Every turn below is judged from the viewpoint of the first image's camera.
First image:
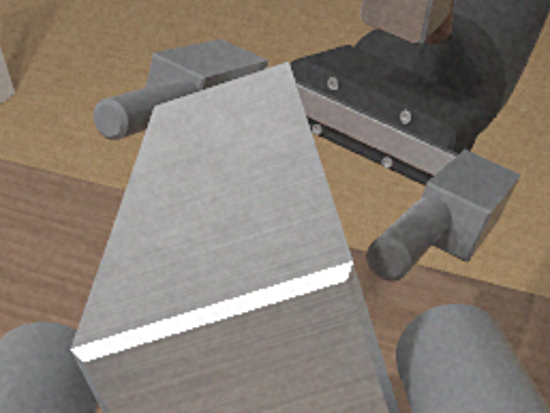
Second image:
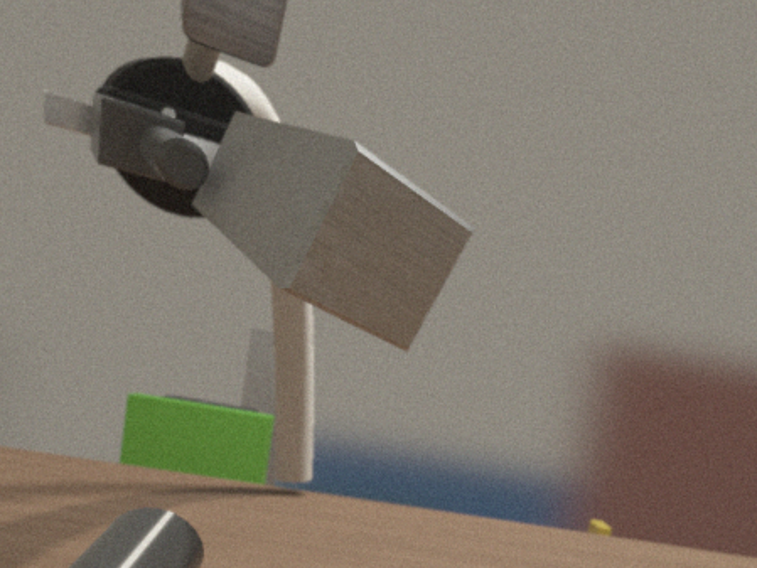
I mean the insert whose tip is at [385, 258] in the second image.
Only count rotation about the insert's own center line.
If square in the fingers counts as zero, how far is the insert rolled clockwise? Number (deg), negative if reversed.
-17
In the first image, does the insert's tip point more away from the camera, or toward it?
Away
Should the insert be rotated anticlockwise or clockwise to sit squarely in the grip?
Clockwise
